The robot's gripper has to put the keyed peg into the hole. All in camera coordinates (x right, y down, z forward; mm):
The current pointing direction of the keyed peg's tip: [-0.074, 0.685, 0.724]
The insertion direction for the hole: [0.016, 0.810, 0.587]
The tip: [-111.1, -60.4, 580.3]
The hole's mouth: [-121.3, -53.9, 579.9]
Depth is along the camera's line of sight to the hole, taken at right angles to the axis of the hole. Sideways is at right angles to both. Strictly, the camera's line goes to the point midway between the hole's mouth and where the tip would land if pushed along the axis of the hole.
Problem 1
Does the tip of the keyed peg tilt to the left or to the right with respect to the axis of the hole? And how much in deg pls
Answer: left, 3°
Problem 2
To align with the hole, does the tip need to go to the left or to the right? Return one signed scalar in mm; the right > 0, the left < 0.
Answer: -11
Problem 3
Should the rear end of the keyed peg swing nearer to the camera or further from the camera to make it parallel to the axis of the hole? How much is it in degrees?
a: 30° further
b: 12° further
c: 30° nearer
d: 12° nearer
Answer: b
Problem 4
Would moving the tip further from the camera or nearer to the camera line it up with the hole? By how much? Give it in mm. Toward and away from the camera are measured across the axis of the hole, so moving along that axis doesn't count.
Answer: nearer, 2 mm
